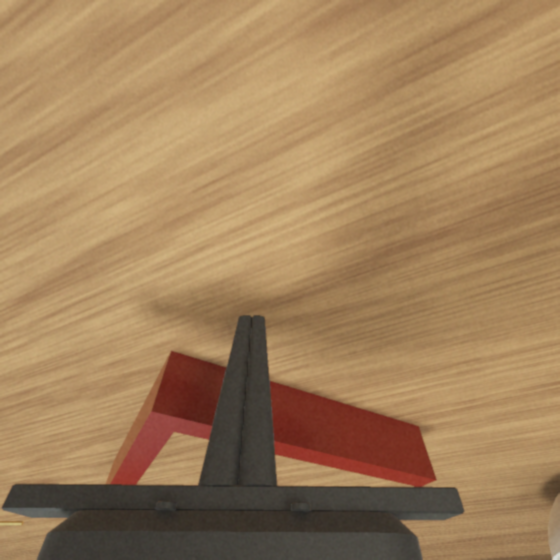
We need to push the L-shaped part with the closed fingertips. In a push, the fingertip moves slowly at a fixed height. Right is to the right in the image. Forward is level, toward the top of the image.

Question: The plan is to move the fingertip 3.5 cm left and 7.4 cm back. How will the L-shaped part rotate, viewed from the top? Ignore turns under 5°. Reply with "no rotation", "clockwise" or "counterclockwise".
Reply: counterclockwise
